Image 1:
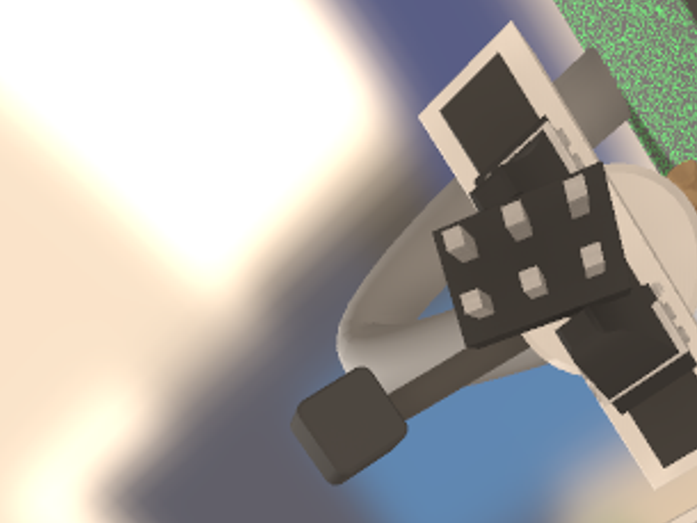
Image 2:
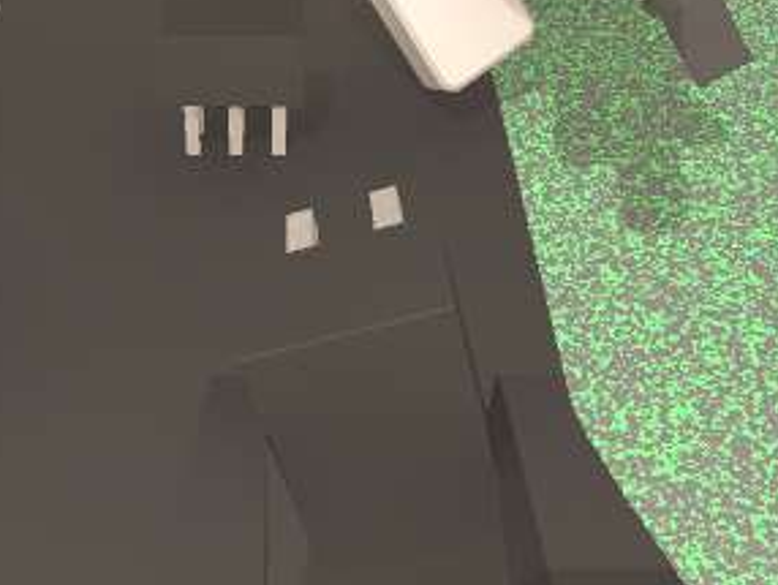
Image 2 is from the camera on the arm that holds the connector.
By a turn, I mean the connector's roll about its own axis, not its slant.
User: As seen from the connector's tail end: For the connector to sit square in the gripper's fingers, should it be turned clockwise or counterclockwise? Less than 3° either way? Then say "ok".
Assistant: Clockwise

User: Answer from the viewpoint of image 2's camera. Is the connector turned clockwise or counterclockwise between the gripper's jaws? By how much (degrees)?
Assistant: Counterclockwise, 17°

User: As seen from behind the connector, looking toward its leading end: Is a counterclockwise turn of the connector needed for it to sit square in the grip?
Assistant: No

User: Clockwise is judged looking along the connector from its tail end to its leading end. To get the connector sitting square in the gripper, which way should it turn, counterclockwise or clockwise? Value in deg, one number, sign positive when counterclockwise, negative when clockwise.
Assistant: -17
